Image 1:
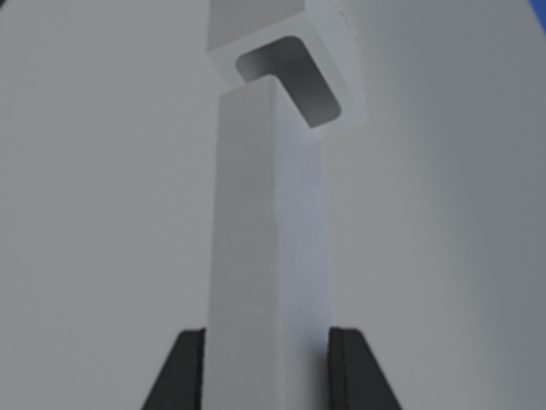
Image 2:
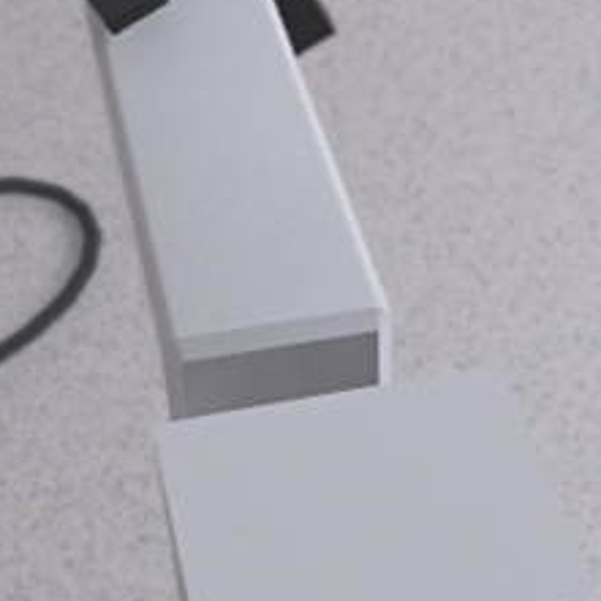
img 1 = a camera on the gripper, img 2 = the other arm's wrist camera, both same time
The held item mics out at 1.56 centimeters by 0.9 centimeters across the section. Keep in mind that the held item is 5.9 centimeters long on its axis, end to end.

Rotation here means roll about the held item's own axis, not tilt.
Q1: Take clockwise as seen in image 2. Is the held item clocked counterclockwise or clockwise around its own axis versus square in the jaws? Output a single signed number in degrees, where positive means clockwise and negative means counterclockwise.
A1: 27
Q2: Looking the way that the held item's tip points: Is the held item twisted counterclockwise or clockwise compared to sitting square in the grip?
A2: Counterclockwise
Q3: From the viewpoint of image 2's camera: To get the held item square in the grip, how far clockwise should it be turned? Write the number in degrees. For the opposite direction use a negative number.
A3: -27
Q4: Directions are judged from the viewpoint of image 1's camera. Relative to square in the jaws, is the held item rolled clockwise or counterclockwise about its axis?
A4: Counterclockwise
